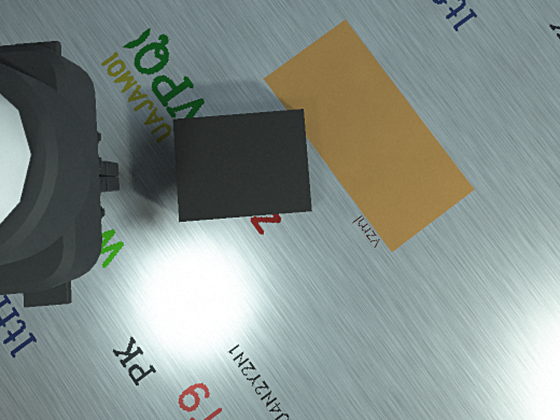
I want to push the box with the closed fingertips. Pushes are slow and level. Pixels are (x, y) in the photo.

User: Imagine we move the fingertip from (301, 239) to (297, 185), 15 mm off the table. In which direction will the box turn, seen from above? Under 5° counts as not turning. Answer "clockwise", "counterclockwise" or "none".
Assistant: counterclockwise
